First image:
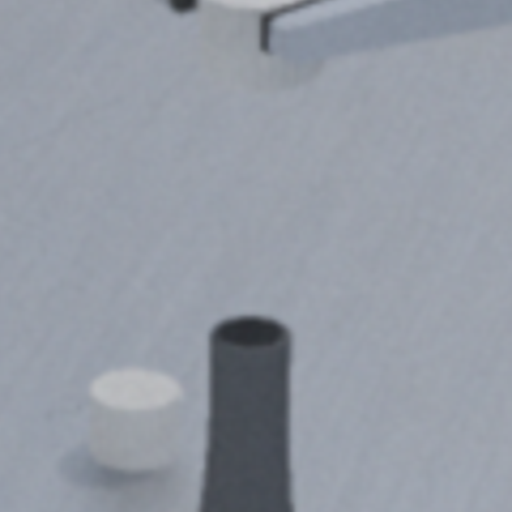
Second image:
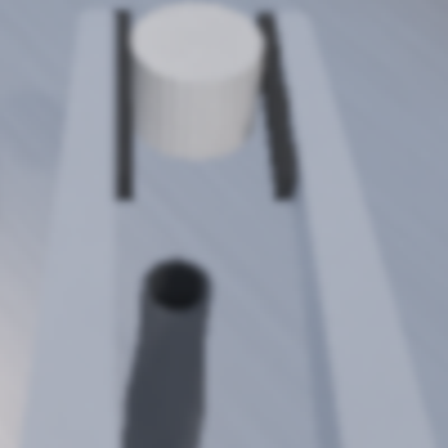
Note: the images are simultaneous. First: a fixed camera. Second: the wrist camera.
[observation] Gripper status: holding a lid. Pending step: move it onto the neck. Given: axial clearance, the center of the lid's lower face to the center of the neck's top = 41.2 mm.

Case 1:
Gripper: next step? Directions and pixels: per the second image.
Tilt the lid's top 6 degrees nearer to the camera, pivoting on its bottom. Shift the lid 0.9 mm further from the camera. Then push it straight on.
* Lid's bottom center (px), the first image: (262, 66)
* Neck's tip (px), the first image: (251, 332)
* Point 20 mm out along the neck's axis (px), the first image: (254, 206)
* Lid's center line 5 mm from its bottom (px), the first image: (261, 34)
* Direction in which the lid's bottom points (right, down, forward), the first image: [0.01, 0.86, 0.52]
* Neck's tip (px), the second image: (177, 286)
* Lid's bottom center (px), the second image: (193, 117)
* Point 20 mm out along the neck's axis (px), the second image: (184, 209)
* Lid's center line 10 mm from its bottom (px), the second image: (196, 59)
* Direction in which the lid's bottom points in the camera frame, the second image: [0.02, 0.80, 0.60]
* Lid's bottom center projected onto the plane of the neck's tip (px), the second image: (177, 291)
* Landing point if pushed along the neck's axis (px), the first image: (255, 331)
